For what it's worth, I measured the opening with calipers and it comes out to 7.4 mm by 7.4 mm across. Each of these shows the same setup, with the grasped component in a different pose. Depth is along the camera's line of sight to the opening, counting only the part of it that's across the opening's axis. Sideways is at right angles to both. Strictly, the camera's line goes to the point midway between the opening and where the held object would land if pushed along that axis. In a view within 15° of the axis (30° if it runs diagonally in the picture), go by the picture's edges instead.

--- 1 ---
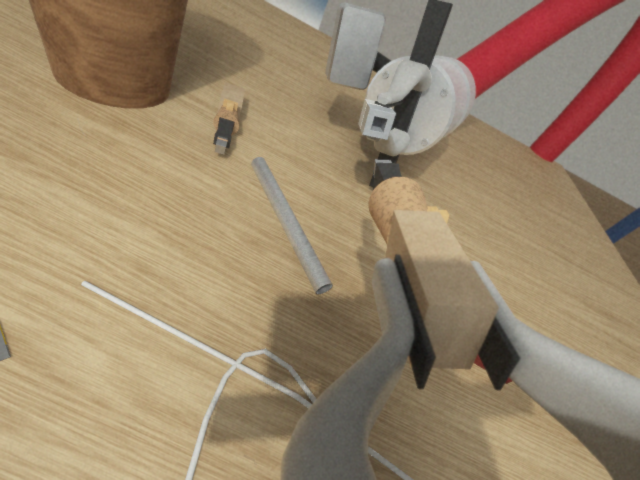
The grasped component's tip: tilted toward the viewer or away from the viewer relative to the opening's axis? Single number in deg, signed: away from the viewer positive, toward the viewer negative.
3

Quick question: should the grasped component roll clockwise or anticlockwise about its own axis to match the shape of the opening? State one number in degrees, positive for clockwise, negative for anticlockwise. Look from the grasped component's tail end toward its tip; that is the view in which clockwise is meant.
10

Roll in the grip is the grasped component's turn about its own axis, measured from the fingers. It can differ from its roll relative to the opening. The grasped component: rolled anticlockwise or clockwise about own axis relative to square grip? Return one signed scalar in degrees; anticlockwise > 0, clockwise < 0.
0

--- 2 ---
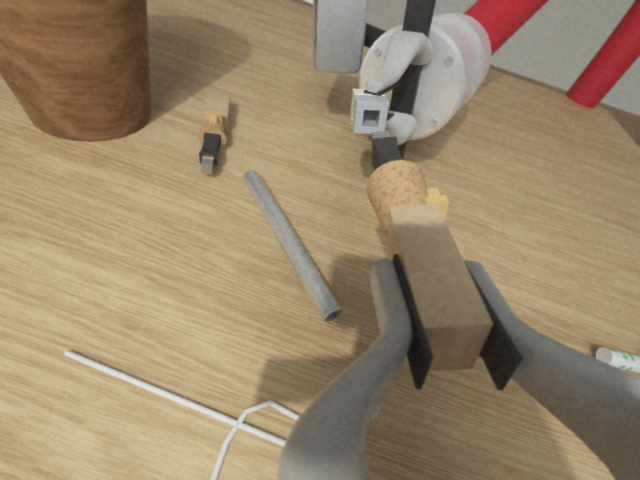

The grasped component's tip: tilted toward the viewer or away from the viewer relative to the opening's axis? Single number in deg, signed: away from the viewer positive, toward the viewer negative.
-4

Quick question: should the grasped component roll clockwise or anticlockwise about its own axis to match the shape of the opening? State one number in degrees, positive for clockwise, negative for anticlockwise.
8

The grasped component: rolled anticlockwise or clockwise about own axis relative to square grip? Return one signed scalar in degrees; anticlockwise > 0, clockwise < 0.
8

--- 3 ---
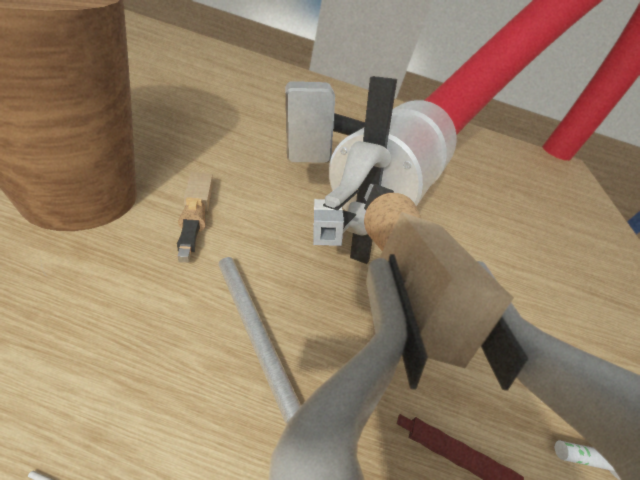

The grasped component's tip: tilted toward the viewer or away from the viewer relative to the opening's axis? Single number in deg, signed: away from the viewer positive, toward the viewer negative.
11

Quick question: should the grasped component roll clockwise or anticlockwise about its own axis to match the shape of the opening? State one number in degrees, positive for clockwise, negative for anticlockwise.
-18

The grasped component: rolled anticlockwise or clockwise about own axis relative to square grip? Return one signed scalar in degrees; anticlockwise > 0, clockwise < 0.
-18

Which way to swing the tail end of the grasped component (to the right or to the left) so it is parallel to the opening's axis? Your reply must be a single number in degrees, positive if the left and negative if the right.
3

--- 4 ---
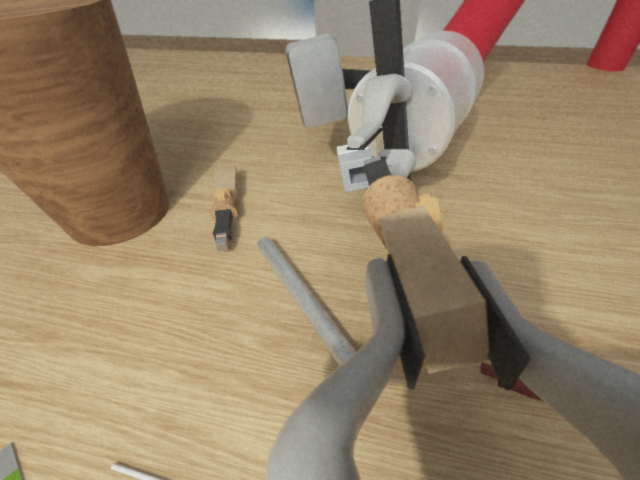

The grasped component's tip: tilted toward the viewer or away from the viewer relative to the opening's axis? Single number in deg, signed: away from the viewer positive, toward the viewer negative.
0

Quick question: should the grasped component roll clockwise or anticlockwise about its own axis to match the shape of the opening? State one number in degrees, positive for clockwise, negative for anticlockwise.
7

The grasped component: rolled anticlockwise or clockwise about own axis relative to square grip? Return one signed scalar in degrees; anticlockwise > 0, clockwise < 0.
21

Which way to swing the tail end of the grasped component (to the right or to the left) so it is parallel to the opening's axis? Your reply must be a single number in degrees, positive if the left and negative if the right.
1

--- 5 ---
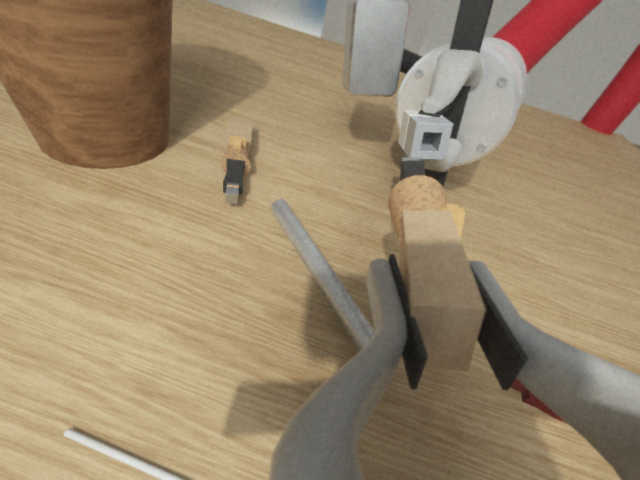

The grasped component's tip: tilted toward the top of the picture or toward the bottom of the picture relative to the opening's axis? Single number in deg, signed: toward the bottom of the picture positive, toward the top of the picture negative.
0

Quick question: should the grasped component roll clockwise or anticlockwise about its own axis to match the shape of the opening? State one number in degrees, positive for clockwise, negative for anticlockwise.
6

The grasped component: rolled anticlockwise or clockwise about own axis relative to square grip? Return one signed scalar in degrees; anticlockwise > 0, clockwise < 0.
7

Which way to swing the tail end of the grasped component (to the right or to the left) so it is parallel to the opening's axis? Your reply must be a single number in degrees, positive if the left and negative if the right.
-10

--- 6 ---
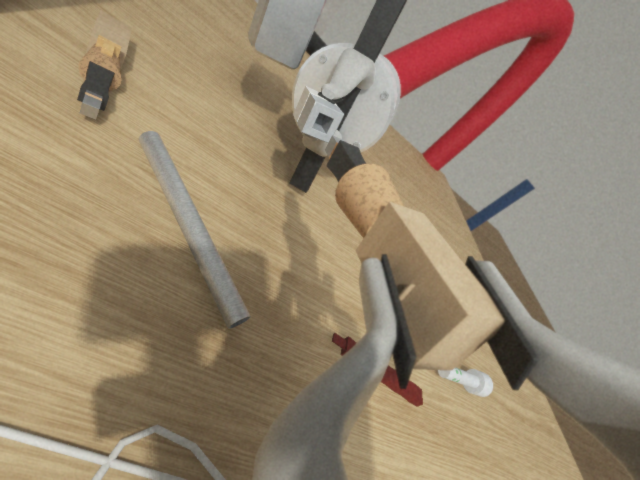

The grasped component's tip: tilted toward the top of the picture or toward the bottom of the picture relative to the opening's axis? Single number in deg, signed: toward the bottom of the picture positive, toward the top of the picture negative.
0

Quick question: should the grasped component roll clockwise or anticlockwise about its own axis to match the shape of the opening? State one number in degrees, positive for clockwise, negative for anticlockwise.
0

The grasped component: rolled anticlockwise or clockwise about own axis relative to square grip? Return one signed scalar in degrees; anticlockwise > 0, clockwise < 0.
-25

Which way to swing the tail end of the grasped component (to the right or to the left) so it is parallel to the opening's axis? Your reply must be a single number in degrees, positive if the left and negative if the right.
0

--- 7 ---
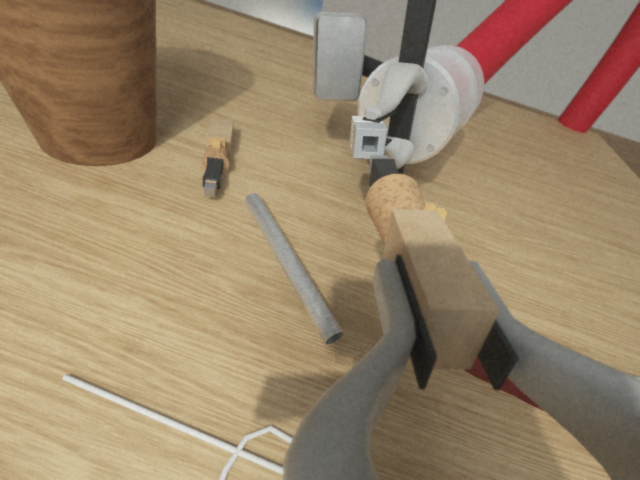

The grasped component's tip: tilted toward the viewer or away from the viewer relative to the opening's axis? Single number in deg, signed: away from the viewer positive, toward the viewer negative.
0

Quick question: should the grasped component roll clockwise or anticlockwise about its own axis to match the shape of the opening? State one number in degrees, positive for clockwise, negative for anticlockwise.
0

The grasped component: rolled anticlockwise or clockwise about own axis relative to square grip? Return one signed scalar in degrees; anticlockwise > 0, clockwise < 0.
0

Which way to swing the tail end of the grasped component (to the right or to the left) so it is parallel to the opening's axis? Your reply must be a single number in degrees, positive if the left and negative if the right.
0

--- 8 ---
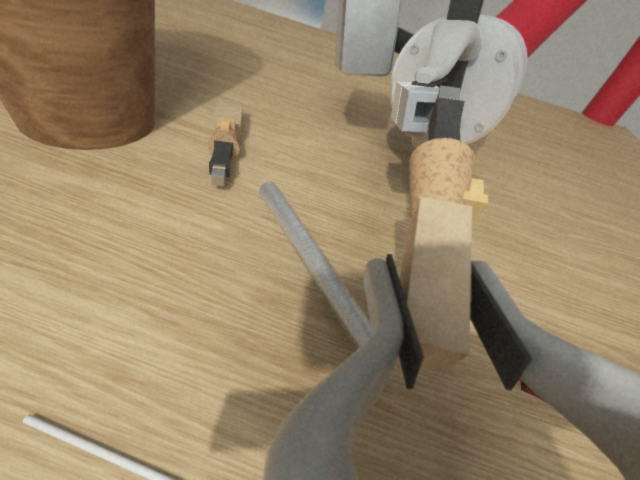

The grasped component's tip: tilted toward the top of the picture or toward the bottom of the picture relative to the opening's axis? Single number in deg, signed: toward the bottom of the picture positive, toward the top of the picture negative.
-23

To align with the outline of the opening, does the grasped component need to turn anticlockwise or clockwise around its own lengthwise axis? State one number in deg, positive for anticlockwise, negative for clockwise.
0

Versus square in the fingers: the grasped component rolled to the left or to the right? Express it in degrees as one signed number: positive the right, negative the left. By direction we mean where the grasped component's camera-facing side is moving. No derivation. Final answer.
-3

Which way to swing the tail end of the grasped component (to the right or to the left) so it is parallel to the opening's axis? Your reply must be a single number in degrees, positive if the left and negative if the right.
-15
